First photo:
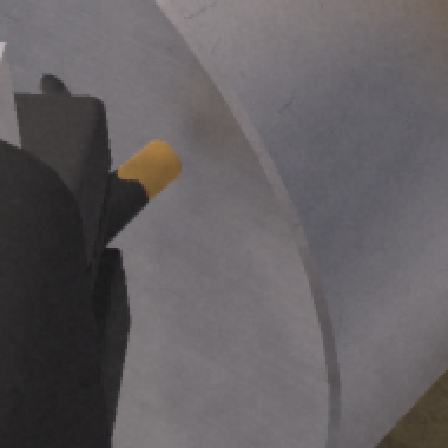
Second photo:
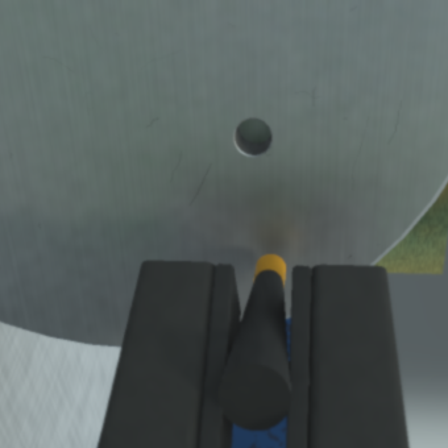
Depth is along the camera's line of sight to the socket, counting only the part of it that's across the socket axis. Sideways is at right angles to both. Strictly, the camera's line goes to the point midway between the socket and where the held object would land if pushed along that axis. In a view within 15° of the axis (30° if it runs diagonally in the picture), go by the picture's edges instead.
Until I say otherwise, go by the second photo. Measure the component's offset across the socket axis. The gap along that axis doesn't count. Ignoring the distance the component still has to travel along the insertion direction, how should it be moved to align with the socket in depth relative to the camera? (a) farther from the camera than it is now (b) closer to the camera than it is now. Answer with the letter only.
b
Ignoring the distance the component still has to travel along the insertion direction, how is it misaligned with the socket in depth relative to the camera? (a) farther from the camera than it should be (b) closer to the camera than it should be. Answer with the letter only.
a
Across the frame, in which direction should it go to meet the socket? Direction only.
left
